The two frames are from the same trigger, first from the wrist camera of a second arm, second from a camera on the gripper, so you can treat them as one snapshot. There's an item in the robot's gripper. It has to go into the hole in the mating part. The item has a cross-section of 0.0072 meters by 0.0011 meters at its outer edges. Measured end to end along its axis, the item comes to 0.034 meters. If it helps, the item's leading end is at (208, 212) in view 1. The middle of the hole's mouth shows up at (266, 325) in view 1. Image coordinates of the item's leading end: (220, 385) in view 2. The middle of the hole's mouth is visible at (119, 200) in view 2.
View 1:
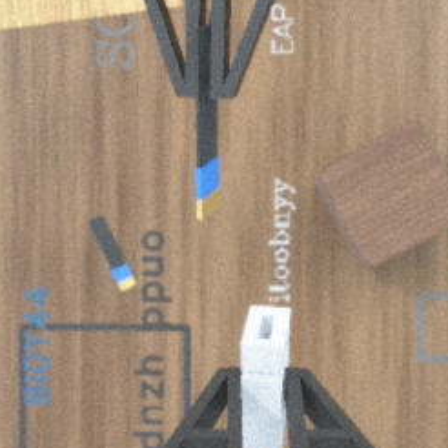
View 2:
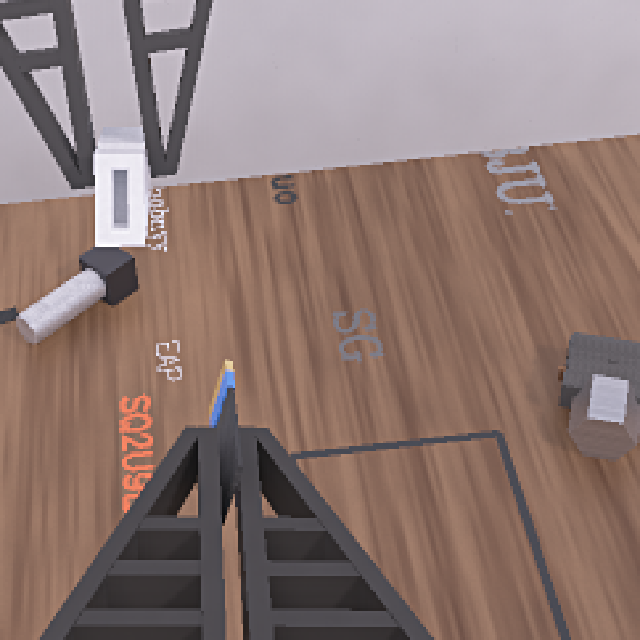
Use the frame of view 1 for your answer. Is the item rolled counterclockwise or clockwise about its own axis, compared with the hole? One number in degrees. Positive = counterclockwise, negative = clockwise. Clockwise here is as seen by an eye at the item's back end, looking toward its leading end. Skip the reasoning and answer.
-17
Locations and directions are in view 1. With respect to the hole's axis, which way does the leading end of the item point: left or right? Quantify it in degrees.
0°
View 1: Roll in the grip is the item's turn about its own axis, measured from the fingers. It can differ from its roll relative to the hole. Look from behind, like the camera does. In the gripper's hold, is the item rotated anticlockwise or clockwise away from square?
It's rotated clockwise by 16 degrees.
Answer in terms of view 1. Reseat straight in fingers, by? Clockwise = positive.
-16°
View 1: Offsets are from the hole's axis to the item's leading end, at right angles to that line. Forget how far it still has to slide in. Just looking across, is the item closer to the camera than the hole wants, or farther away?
farther away
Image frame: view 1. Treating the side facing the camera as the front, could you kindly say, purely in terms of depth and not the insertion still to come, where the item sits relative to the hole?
Behind it
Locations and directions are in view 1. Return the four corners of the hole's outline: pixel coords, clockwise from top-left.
(263, 313), (275, 314), (270, 338), (257, 337)
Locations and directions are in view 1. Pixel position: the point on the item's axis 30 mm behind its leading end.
(205, 52)
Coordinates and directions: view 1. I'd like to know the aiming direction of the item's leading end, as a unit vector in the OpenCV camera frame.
[0.00, 0.89, 0.45]
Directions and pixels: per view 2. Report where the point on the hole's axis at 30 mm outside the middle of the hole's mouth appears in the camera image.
(107, 256)
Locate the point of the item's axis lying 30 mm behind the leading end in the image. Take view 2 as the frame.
(229, 478)
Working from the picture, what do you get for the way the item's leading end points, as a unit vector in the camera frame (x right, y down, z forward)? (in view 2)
[-0.03, -0.26, 0.97]
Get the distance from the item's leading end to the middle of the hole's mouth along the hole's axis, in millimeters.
9.9 mm
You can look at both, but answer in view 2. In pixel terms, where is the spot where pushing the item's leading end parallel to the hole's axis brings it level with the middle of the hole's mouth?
(218, 360)
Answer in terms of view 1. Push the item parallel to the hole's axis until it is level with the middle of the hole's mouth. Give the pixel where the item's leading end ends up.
(208, 260)
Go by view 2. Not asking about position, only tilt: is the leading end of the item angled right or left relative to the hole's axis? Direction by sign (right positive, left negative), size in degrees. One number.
0
